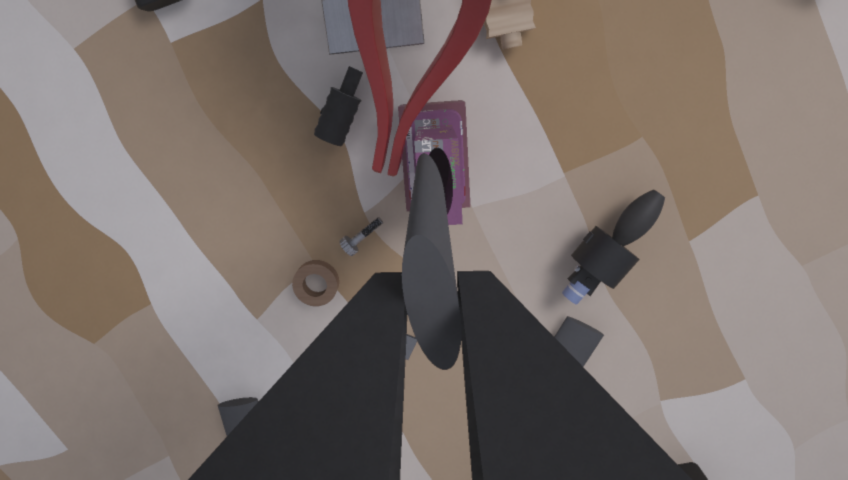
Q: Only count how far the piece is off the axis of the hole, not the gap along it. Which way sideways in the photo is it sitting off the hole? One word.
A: left
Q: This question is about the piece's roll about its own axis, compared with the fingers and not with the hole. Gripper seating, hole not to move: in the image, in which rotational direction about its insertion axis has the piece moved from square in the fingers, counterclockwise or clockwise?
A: Counterclockwise
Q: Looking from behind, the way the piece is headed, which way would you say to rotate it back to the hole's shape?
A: Clockwise.
